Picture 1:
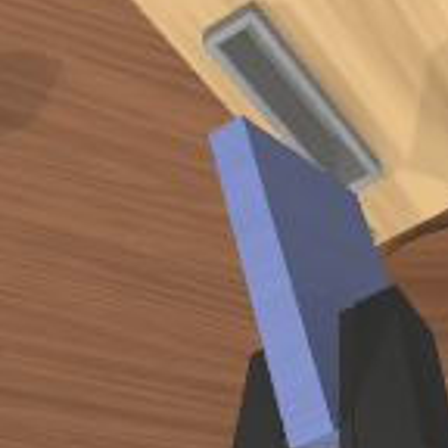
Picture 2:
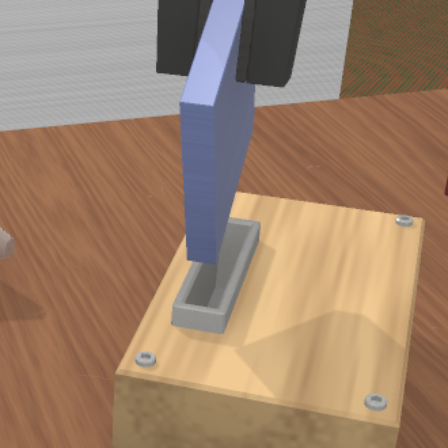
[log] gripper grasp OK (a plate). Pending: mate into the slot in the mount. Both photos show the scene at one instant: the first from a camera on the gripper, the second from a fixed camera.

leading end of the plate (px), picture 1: [290, 166]
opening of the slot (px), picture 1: [298, 115]
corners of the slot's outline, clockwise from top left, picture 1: [217, 47], [249, 27], [369, 176], [340, 192]
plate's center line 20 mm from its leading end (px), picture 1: [320, 260]
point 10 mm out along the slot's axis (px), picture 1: [300, 144]
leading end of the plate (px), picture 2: [221, 191]
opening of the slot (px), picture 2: [219, 260]
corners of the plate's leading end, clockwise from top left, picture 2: [227, 124], [253, 127], [215, 265], [186, 260]
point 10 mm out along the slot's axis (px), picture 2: [223, 224]
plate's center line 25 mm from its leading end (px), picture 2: [221, 119]
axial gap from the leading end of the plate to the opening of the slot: 17.9 mm
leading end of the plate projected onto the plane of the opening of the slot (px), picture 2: [215, 256]
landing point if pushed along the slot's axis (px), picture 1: [288, 113]
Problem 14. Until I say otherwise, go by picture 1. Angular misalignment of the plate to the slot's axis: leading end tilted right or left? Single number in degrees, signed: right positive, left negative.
-13
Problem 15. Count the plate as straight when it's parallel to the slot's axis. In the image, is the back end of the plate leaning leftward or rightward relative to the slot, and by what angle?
Rightward, 13°
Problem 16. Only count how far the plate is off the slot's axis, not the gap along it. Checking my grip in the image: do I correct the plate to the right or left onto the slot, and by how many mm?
Right, 2.0 mm
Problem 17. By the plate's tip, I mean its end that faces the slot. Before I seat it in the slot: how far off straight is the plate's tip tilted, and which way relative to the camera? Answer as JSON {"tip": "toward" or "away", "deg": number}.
{"tip": "toward", "deg": 22}
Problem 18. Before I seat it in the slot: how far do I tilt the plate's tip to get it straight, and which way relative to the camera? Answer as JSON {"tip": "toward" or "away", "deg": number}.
{"tip": "away", "deg": 22}
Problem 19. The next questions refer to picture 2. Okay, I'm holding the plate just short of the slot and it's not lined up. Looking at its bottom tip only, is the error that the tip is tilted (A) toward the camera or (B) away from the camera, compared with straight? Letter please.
B
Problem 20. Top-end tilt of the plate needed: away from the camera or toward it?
The top end needs tilting 25° away from the camera.
